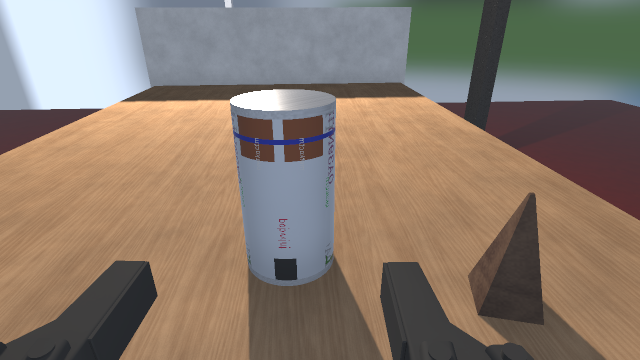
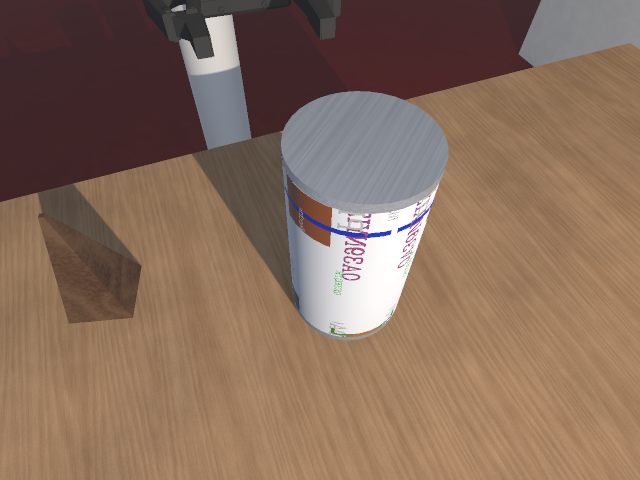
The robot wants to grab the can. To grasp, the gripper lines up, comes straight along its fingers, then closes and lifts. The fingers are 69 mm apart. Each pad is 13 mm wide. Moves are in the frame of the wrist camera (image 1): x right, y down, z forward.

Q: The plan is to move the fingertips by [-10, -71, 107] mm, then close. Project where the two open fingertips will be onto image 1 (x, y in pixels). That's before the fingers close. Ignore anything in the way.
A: [221, 113] and [333, 113]

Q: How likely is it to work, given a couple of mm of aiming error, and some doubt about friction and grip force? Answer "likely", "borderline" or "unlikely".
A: borderline

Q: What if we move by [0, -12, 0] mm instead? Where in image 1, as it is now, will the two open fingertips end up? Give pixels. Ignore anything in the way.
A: [153, 240] and [381, 241]

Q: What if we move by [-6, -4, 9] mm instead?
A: [148, 258] and [358, 259]

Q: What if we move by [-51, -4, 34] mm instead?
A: [67, 244] and [238, 244]

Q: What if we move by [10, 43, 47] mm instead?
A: [226, 345] and [384, 347]

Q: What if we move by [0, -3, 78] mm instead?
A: [224, 230] and [355, 230]

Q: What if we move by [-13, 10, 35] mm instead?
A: [163, 279] and [332, 280]
